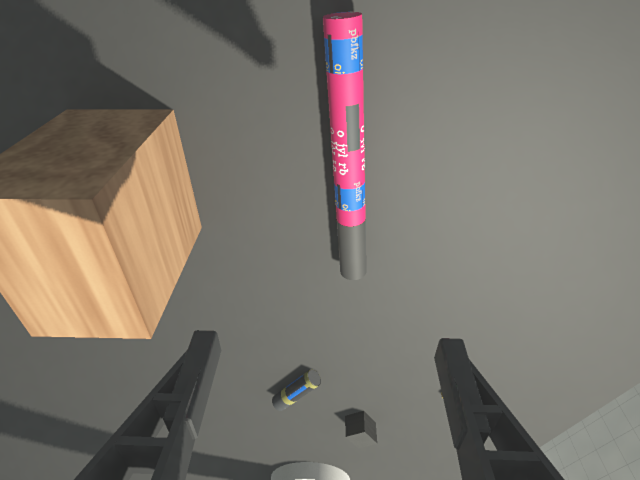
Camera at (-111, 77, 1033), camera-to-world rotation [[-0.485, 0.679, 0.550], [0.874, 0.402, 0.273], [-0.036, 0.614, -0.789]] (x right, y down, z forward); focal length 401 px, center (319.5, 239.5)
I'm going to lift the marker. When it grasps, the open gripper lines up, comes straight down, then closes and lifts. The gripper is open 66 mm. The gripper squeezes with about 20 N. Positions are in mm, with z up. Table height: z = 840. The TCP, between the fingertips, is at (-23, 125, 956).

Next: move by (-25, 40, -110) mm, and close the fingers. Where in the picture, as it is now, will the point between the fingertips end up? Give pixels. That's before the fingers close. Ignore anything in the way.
(424, 169)

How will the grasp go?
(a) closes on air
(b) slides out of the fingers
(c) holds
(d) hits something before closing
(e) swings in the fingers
d
